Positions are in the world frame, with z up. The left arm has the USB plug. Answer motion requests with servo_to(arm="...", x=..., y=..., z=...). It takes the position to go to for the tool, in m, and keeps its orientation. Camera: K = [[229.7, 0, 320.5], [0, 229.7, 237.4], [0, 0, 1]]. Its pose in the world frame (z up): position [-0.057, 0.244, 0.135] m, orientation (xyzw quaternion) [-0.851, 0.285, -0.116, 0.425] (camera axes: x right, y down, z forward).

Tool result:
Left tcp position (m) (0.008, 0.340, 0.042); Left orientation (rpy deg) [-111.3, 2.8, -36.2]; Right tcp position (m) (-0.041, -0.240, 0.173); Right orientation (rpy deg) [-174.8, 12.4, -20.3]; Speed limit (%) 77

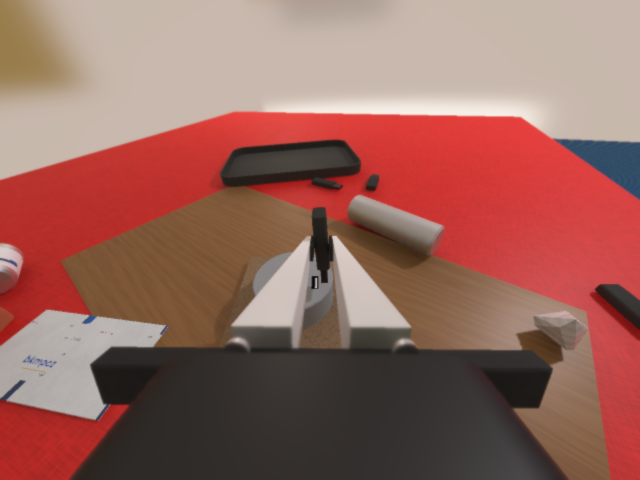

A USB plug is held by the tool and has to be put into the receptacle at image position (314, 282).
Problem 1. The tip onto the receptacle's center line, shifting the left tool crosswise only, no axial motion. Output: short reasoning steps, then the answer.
Now at (0.008, 0.340, 0.042)
Move by (-0.003, 0.008, 0.000)
x: 0.008 - 0.003 = 0.005
y: 0.340 + 0.008 = 0.348
z: 0.042 + 0.000 = 0.042
Final answer: servo_to(arm="left", x=0.005, y=0.348, z=0.042)
